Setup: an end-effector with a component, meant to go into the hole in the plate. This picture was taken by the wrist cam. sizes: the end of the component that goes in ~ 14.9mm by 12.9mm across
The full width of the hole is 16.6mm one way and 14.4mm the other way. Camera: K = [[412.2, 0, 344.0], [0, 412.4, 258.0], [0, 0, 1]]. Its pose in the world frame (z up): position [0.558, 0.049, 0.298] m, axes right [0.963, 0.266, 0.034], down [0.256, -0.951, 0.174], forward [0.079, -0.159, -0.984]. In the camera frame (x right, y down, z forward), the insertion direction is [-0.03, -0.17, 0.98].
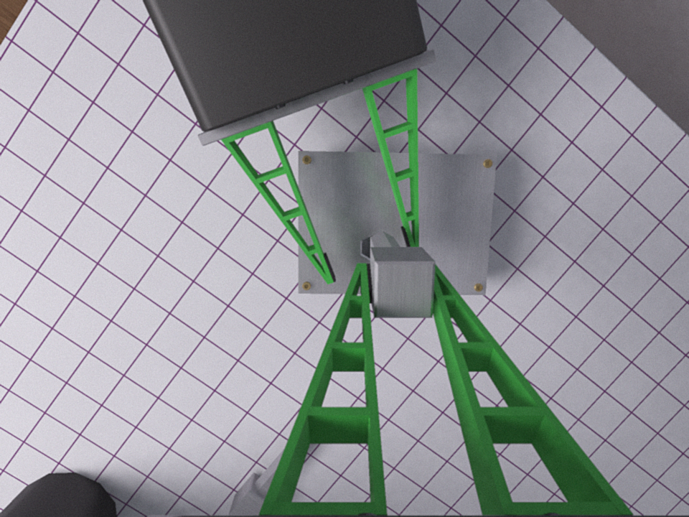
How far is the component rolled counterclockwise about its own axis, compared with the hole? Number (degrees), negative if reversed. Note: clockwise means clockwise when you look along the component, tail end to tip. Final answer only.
1
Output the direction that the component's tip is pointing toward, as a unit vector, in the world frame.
[0.02, 0.05, -1.00]
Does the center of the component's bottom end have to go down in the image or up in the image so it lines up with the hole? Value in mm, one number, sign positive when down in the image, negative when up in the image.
7.8
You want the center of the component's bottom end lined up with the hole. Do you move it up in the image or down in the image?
Down
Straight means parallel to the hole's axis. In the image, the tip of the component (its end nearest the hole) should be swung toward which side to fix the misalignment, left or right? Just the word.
left
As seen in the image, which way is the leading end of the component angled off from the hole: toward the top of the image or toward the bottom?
top
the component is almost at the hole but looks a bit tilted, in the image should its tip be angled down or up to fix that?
its tip should be angled down.
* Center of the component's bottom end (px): (381, 243)
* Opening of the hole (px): (372, 247)
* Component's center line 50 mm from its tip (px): (391, 264)
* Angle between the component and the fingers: 21 degrees
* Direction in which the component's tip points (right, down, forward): [0.00, -0.22, 0.98]
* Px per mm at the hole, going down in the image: 1.5
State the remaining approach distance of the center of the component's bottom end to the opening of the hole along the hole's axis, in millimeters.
Hard to tell when looking along the axis: probably 22 to 50 mm. A look from the side would help.
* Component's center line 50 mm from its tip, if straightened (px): (395, 259)
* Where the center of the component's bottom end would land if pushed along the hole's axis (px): (375, 235)
